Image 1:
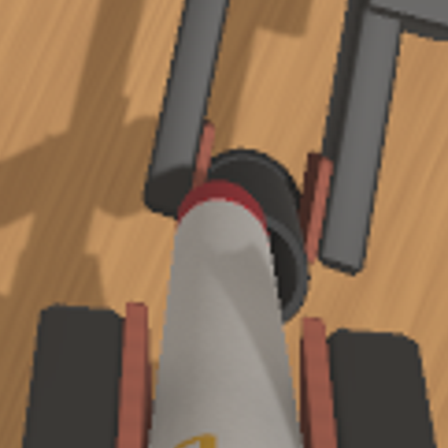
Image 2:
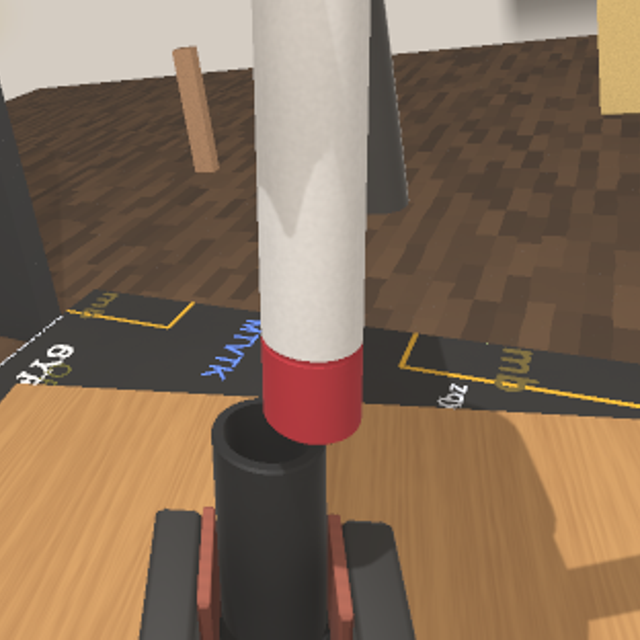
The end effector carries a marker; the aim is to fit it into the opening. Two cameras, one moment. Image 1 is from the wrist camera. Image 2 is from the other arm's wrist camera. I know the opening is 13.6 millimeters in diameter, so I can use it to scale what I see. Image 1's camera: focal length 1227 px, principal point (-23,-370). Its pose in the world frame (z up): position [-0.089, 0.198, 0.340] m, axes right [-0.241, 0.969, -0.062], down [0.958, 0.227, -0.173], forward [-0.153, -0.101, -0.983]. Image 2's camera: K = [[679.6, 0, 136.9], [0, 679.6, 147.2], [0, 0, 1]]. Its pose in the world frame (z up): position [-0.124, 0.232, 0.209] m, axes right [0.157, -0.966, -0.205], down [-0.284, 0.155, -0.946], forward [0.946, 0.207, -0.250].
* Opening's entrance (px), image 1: (251,270)
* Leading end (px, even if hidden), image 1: (221,227)
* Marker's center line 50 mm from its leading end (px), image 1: (223,341)
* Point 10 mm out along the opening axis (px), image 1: (253,291)
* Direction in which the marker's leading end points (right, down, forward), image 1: [0.19, 0.22, 0.96]
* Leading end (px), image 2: (311,416)
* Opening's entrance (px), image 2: (267,431)
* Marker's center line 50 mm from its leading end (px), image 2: (310,58)
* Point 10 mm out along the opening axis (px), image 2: (265,373)
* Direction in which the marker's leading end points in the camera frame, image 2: [0.08, 0.95, 0.29]
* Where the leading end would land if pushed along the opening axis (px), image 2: (312,463)
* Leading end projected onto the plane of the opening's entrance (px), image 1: (221,213)
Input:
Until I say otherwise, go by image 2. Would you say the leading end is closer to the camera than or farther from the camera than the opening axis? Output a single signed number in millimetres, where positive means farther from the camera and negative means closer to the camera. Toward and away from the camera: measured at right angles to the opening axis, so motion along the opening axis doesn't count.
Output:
-6
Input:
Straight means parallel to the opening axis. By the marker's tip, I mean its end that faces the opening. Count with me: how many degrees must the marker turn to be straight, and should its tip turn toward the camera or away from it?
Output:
2 degrees, toward the camera.
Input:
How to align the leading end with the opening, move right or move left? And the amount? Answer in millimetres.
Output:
Left, 6 mm
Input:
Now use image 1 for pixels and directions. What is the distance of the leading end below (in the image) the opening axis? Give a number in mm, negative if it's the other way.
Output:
-8
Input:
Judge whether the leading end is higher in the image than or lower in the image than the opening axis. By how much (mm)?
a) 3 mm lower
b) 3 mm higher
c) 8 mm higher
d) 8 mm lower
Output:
c
